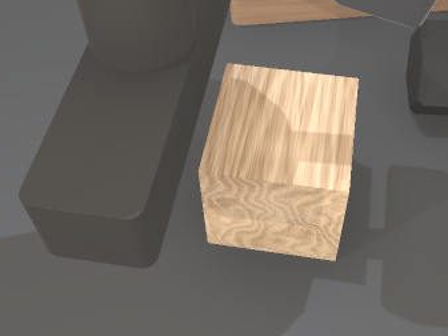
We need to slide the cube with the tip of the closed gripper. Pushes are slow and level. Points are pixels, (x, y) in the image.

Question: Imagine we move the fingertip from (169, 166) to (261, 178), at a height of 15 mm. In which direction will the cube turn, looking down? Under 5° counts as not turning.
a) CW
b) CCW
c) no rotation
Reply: c
